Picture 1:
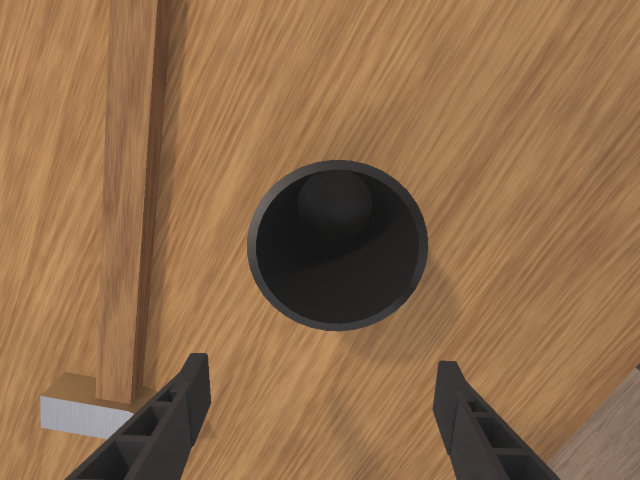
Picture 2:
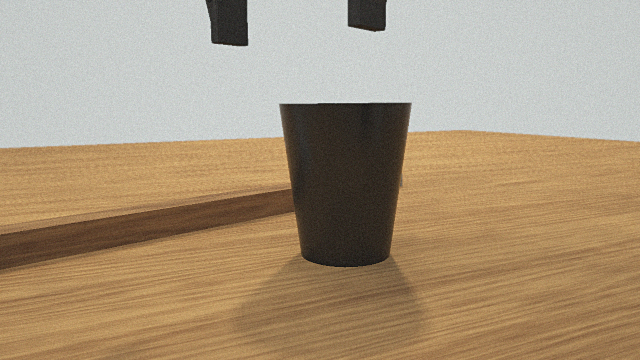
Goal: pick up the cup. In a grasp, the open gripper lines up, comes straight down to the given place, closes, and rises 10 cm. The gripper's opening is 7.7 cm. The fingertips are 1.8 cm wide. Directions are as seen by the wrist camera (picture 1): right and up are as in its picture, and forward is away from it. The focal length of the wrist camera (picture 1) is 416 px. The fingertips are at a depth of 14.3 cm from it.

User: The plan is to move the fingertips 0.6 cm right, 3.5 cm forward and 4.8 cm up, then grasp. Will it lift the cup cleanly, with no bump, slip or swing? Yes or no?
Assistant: Yes

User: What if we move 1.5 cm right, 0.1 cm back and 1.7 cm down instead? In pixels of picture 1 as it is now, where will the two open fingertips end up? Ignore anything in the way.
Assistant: [252, 429] and [479, 437]

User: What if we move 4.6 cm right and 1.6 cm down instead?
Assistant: [343, 426] and [569, 434]

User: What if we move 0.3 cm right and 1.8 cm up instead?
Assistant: [219, 325] and [444, 332]

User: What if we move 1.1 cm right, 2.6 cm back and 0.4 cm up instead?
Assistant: [225, 396] and [502, 405]

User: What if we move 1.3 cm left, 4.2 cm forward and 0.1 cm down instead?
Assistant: [206, 350] and [379, 355]

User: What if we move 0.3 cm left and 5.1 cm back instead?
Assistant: [135, 455] and [485, 467]

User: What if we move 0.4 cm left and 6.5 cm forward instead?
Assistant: [236, 335] and [390, 340]

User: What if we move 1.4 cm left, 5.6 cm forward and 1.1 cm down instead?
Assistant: [211, 361] and [372, 366]
